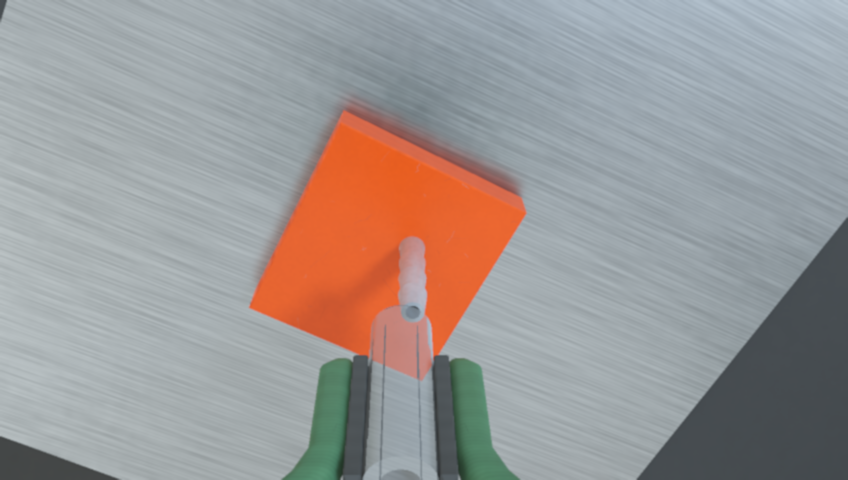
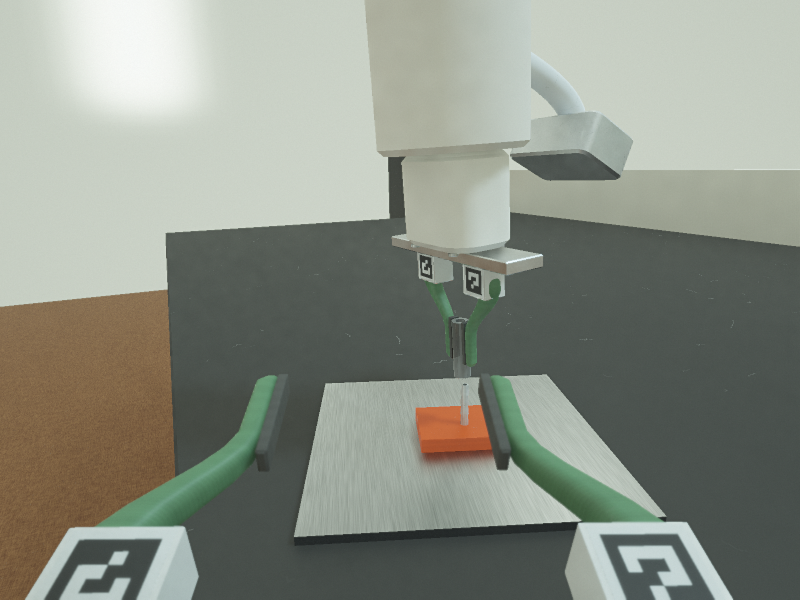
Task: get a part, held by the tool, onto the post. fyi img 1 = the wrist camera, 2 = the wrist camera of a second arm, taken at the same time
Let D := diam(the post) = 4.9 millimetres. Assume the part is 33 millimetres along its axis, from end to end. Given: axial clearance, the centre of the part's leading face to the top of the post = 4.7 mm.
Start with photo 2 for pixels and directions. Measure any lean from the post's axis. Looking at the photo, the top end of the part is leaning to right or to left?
left
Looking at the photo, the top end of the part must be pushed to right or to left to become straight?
right
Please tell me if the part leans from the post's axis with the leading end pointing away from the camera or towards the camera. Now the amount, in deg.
Away, 2°
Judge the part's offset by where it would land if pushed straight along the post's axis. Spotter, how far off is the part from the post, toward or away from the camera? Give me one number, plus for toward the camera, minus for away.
-1.3 mm
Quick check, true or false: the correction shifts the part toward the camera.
True
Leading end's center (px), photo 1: (401, 329)
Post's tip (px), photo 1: (412, 312)
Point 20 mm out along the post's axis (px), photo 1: (413, 385)
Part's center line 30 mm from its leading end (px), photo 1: (400, 469)
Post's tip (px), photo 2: (464, 384)
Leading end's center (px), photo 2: (462, 375)
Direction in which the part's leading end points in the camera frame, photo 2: [0.07, 0.95, 0.29]
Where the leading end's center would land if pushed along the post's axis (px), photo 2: (462, 383)
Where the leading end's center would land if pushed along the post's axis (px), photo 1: (401, 314)
